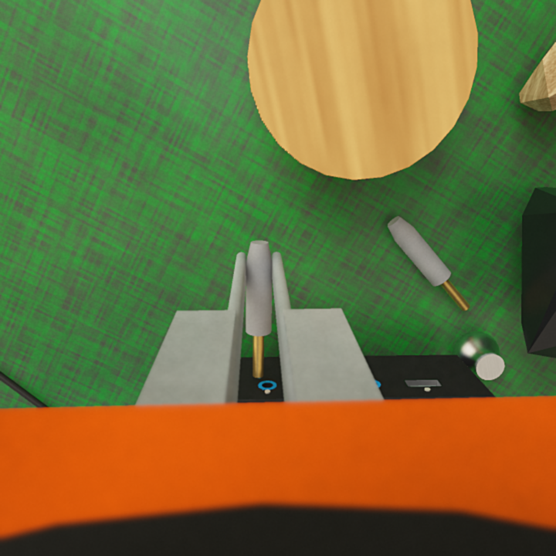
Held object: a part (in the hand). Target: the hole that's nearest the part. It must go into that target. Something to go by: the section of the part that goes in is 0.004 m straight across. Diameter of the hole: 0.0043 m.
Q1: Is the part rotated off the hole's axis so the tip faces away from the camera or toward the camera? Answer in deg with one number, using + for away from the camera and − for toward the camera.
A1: 1
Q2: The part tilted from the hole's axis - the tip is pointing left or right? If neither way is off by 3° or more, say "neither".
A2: neither
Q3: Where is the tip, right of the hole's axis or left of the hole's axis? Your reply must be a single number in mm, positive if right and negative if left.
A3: -3
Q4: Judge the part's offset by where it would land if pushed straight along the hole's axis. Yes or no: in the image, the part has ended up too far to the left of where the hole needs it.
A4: Yes
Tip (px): (258, 376)
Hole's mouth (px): (267, 385)
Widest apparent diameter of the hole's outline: 11 px
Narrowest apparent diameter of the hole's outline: 6 px
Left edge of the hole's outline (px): (261, 385)
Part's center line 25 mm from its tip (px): (258, 312)
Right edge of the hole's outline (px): (273, 385)
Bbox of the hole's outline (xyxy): [261, 382, 273, 388]
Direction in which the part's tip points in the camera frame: [-0.02, 0.95, 0.30]
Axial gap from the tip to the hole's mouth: 4 mm
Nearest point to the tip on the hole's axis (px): (267, 376)
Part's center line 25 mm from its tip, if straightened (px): (257, 312)
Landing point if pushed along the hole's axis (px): (258, 385)
